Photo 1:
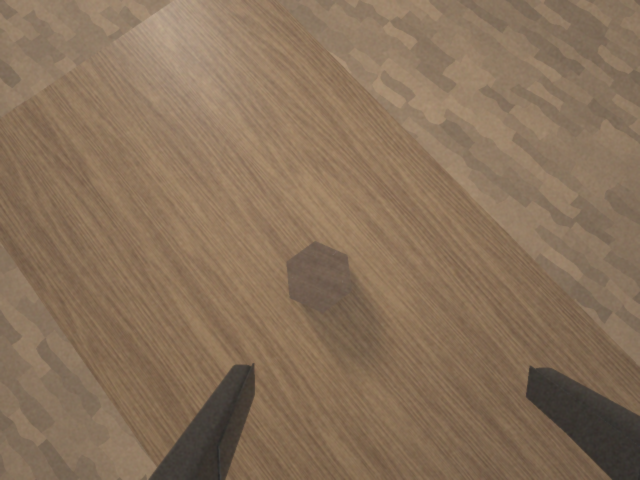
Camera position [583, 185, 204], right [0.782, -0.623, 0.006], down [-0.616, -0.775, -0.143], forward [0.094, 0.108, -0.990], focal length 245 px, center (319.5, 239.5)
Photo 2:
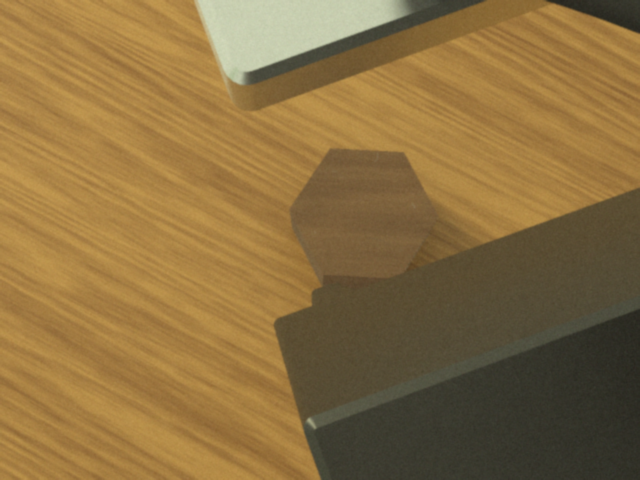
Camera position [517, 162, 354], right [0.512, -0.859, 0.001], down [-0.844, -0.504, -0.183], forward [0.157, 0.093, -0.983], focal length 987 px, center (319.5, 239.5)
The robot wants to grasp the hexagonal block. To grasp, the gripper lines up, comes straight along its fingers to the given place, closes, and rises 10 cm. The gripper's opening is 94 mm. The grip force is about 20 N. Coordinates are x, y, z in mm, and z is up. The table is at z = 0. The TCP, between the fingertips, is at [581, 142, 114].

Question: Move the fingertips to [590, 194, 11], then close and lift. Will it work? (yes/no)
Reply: yes
